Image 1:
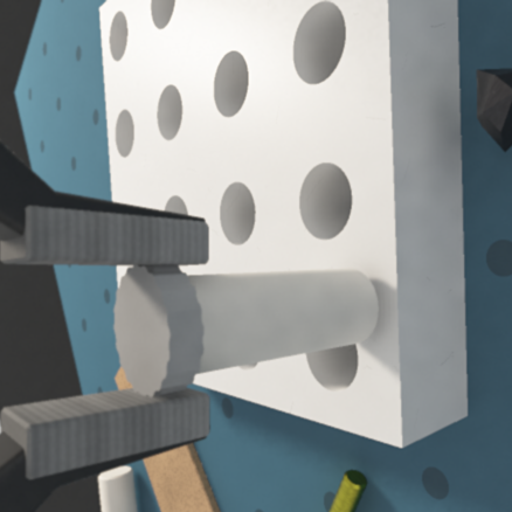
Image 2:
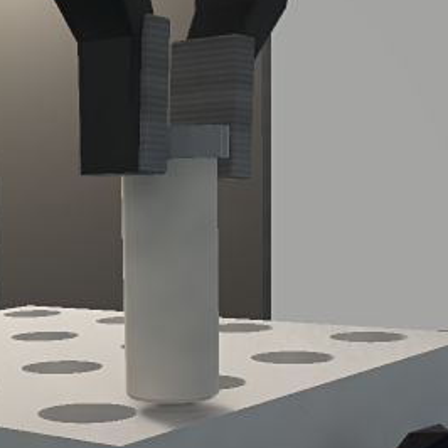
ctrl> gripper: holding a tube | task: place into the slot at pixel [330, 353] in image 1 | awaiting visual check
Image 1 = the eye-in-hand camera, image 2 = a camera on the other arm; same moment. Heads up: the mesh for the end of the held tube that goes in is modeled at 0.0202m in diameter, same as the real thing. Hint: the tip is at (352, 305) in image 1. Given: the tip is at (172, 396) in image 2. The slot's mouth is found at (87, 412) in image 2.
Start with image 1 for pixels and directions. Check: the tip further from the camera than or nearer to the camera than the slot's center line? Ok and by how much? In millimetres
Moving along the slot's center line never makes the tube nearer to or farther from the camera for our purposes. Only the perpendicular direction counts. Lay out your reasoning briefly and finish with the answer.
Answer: Image 1: tip at (352, 305), slot at (330, 353)
Image 2: tip at (172, 396), slot at (87, 412)
Let g be the gap along the axis, d the offset away from image 1's camera, and s the offset downward in image 1
s ≈ -11.9 mm
In image 1 it looks -8.7 mm out along the axis: 0.73 g + 0.68 d + 0.04 s = -8.7
In image 2 it looks 18.6 mm across the axis (right is positive): -0.9 d - 0.44 s = 18.6
Solving: g = 2.6 mm, d = -14.8 mm
Final answer: 14.8 mm nearer
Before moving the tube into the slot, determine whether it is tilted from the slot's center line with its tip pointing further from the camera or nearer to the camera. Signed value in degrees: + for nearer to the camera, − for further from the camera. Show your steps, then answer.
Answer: Tip at (352, 305)
50 mm back along its center line: (177, 326)
If it were straight, that would be at (180, 331)
The difference has a component of 1.5 px further from the camera
At about 2.43 px/mm, that's 1.5 / 2.43 = 0.6 mm
Its back end leans asin(0.6 / 50) = 1° that way, so its tip points nearer to the camera
Final answer: 1
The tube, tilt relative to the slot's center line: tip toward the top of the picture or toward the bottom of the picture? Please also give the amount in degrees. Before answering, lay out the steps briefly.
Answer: Tip at (352, 305)
50 mm back along its center line: (177, 326)
If it were straight, that would be at (180, 331)
The difference has a component of 6.3 px toward the top of the picture
At about 5.02 px/mm, that's 6.3 / 5.02 = 1.3 mm
Its back end leans asin(1.3 / 50) = 1° that way, so its tip points toward the bottom of the picture
Final answer: 1 deg down
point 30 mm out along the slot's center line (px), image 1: (244, 374)
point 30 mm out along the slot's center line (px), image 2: (84, 276)
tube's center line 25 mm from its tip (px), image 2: (170, 282)
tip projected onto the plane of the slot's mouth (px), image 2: (172, 407)
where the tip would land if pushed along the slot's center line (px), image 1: (358, 304)
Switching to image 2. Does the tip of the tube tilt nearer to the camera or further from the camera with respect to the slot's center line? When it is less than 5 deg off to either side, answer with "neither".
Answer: neither
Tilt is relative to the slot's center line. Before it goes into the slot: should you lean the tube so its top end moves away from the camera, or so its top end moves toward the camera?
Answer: toward
